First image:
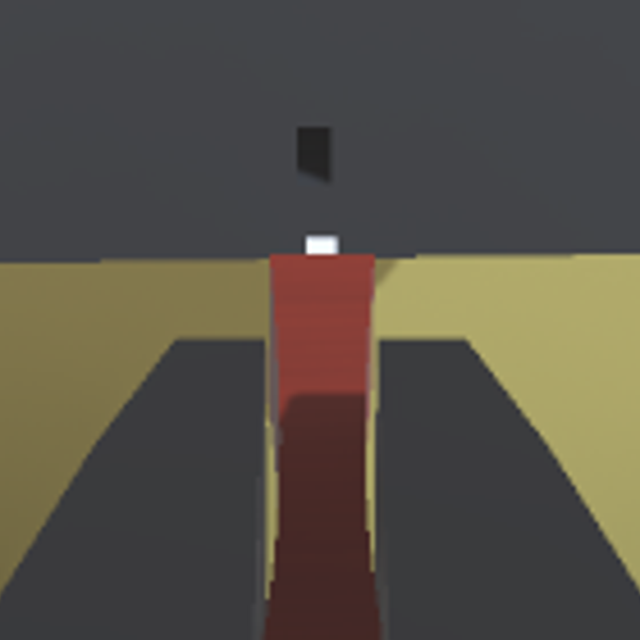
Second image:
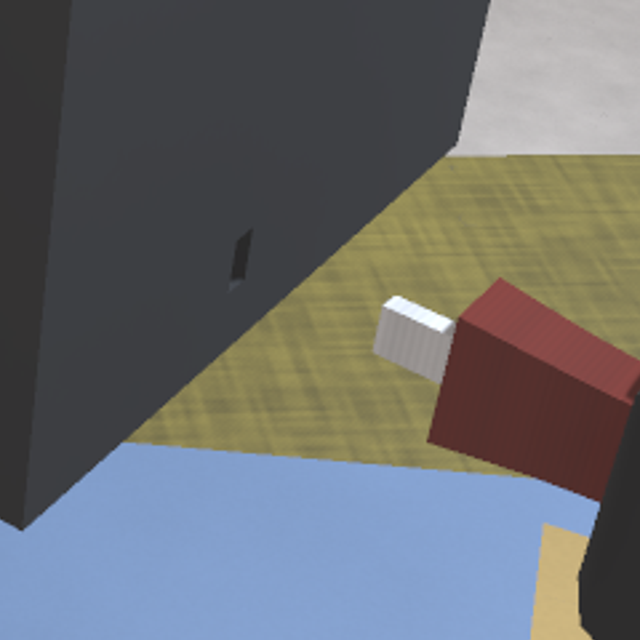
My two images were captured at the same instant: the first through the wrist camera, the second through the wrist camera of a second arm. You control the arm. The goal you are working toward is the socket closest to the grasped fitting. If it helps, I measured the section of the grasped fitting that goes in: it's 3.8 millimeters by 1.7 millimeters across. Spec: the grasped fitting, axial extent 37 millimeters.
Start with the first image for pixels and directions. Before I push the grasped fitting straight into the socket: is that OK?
Yes. It's lined up and straight, so push it straight in.
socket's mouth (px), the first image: (314, 155)
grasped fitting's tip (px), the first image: (320, 264)
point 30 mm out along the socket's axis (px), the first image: (327, 487)
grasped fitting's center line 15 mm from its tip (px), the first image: (321, 434)
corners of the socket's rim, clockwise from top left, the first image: (296, 126), (331, 125), (331, 184), (296, 185)
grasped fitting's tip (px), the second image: (383, 323)
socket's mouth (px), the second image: (240, 260)
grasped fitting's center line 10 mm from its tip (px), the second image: (523, 388)
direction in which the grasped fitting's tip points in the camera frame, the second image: [-0.80, -0.39, 0.47]
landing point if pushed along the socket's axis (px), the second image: (241, 260)
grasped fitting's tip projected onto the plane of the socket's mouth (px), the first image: (316, 156)
